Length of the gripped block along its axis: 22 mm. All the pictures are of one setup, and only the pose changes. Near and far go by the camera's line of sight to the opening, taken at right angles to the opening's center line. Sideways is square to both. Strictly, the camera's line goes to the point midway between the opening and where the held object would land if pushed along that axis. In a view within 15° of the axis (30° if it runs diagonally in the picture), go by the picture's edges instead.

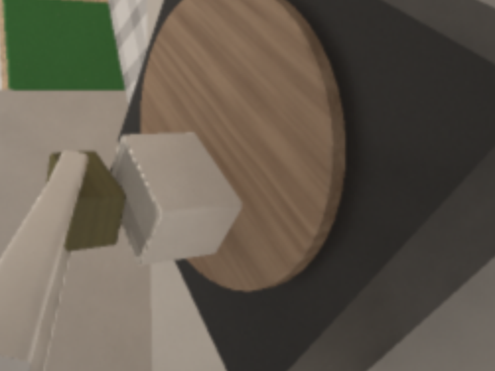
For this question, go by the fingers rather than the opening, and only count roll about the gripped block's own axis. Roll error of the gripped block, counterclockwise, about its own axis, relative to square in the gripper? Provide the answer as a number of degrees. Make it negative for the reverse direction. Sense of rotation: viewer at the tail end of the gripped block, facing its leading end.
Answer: 0
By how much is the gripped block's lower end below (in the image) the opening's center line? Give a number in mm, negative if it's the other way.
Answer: -2
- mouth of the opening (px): (129, 197)
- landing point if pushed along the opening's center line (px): (120, 193)

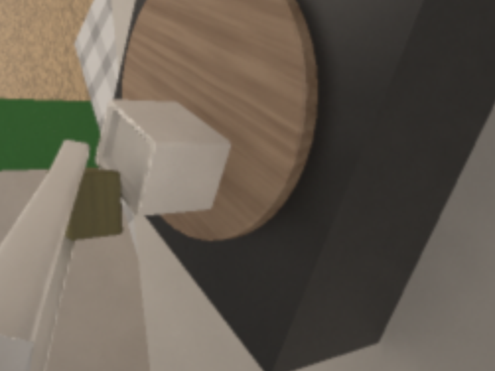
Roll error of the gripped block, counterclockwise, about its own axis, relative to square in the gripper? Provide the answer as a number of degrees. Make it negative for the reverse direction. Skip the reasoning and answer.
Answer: 29
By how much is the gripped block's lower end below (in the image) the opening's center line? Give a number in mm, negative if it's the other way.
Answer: 18
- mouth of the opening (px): (121, 153)
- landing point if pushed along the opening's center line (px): (112, 197)

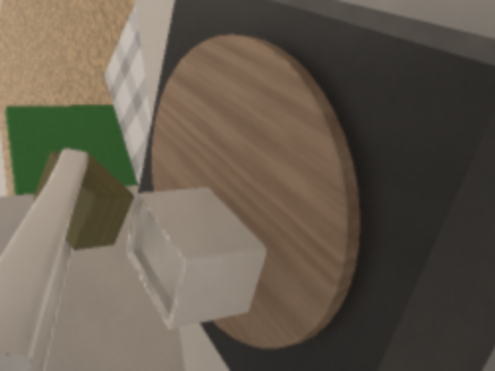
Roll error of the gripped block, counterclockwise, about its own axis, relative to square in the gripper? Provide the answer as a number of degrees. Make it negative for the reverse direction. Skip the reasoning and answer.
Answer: -2
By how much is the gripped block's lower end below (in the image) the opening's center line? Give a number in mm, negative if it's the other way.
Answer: -26
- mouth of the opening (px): (151, 256)
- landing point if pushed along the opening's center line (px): (130, 194)

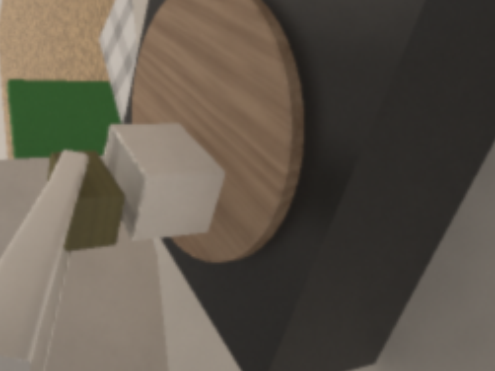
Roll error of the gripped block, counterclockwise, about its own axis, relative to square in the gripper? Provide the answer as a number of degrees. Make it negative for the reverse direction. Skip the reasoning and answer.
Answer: 0
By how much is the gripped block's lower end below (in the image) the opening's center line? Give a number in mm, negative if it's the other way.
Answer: 6
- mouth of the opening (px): (120, 179)
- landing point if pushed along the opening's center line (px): (123, 193)

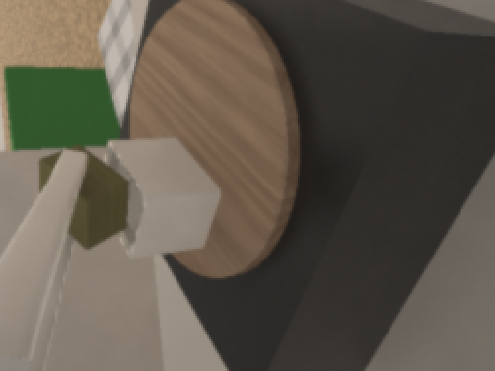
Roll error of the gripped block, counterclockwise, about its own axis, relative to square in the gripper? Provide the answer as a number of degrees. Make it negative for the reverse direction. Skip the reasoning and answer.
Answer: 1
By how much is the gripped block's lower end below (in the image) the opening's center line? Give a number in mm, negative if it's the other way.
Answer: -6
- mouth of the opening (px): (118, 196)
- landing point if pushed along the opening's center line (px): (121, 182)

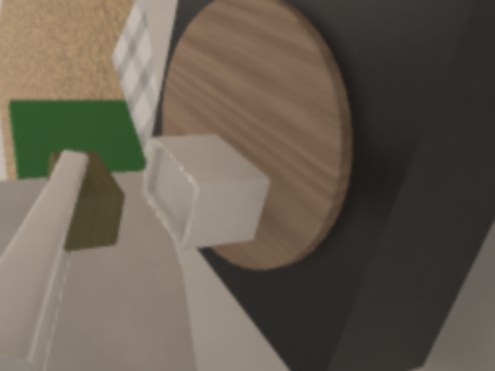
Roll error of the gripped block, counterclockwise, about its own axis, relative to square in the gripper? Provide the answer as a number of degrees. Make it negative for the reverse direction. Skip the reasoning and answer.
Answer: 0
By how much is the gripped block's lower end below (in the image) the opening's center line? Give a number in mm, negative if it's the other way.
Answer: 0
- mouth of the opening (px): (166, 189)
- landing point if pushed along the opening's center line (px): (166, 189)

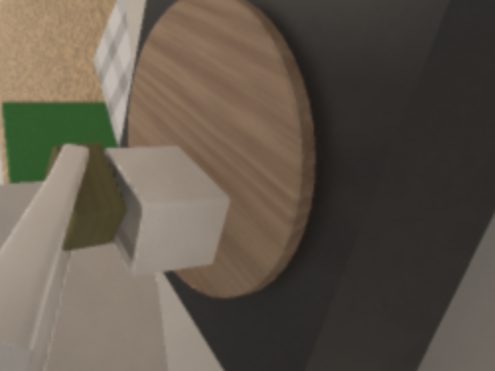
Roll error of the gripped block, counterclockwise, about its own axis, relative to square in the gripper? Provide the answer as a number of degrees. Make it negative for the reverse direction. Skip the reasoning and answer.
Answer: -20
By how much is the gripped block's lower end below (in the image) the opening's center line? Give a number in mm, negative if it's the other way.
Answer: -7
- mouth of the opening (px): (117, 207)
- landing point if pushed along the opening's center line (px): (108, 191)

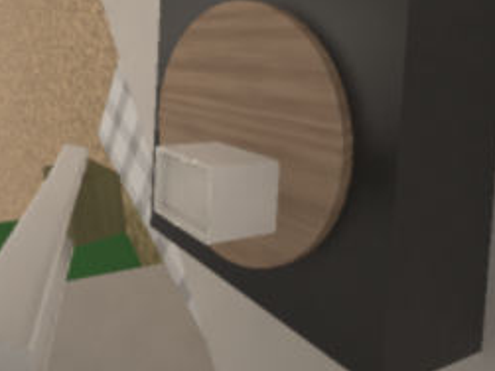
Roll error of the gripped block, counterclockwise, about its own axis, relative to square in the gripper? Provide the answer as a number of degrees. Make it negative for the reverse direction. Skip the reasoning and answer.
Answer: 19
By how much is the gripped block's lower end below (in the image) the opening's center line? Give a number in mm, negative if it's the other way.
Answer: -3
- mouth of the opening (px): (179, 190)
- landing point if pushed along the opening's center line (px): (171, 183)
